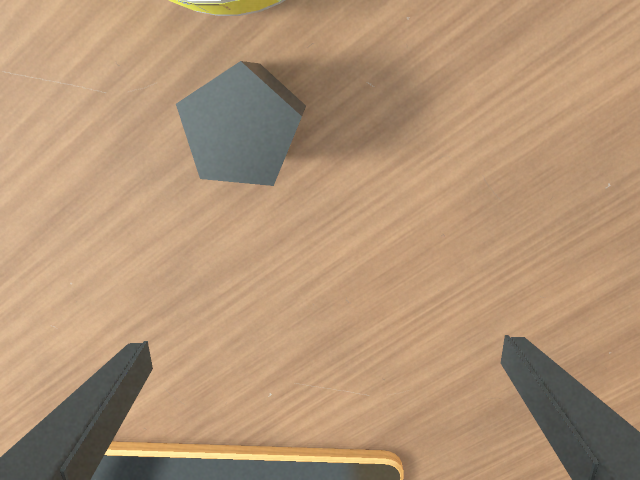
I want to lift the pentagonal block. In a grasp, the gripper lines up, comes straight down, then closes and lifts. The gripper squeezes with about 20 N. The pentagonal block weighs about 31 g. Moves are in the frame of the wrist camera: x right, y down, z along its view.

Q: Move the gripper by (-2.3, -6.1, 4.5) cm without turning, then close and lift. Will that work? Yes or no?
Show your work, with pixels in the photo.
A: Open fingertips: (134, 126) and (371, 121)
Their height above the table: 2.6 cm
Way in: clear.
The fingers overlap it by 1.5 cm from their tips.
Width at the pads: 3.4 cm
Once gripped, the pads press on it about 5° from head-on.
Weight: about 31 g
Center of mass: (249, 123), 0.1 cm horizontally from the middle of where it's gripped
The pads can hold that.
Answer: Yes
